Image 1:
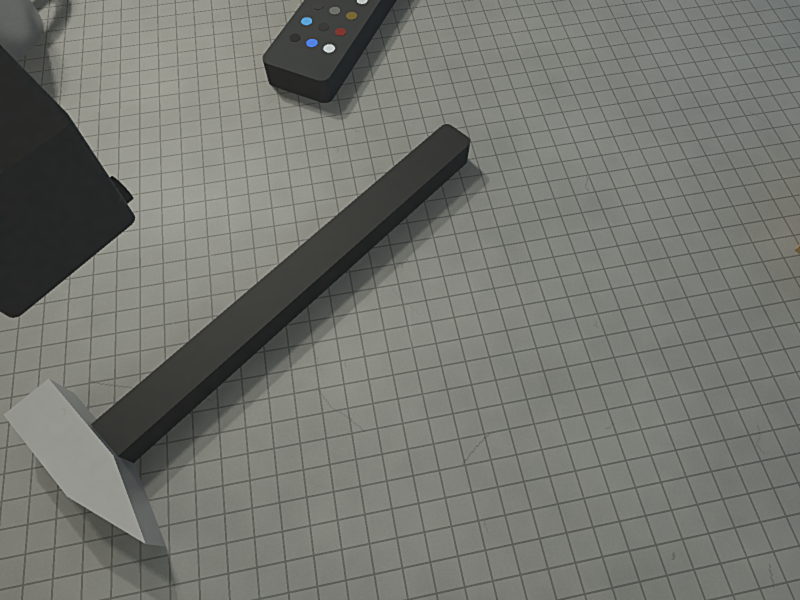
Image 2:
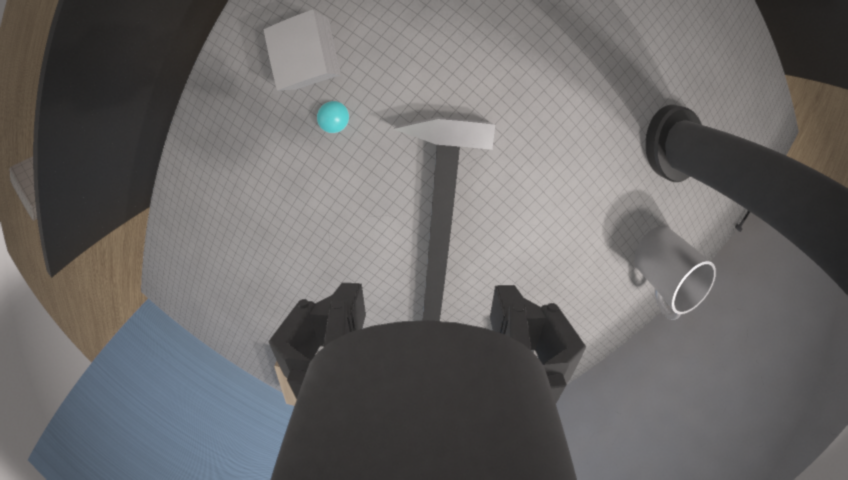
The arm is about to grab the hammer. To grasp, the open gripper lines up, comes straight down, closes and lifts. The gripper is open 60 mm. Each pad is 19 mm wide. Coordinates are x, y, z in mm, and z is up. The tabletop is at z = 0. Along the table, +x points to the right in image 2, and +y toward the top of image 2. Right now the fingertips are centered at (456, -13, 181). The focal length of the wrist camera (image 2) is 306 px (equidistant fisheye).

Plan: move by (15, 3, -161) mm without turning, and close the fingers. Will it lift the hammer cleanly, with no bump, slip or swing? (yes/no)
no

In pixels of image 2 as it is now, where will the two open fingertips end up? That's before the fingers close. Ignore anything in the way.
(413, 186) and (478, 188)

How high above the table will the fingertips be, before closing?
21 mm

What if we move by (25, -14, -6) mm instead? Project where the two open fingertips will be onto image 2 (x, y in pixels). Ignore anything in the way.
(417, 314) and (532, 313)

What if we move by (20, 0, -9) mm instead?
(407, 288) and (527, 288)
